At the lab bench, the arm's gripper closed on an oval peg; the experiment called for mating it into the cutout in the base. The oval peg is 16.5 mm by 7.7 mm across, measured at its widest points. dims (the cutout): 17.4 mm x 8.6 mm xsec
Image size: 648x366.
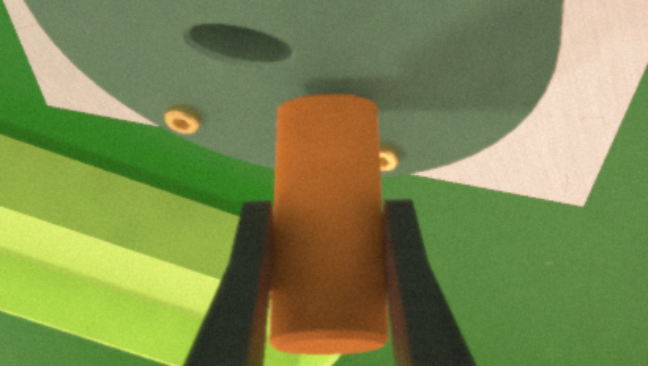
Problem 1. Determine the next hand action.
Swing the oval peg's tail end 13° left, pivoting on its tip. Roll it 2° clockwise, as seen from its tail end. Shift the oval peg 16.7 mm left and 5.2 mm to the near side. Then slide it straight in.
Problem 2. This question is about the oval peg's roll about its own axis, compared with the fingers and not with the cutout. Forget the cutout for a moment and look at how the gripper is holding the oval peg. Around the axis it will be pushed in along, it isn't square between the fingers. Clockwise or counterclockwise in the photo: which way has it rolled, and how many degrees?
counterclockwise, 2 degrees
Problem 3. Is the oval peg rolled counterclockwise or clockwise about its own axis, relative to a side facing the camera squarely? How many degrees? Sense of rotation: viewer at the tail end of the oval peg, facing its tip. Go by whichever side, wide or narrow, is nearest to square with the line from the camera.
Counterclockwise, 2°
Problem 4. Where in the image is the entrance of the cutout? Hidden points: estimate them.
(238, 46)
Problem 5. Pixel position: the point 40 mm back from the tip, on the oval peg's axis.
(329, 343)
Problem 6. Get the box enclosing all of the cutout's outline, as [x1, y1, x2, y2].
[187, 26, 290, 65]
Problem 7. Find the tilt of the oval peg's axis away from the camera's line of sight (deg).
55°
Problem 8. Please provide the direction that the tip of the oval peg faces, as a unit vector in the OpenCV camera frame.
[-0.02, -0.78, 0.62]
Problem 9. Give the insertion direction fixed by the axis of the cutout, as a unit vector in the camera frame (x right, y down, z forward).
[0.21, -0.75, 0.63]
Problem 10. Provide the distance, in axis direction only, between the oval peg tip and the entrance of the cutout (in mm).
1.8 mm
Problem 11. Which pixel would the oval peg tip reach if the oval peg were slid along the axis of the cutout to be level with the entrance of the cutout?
(329, 95)
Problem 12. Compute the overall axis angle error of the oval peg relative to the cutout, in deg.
13°
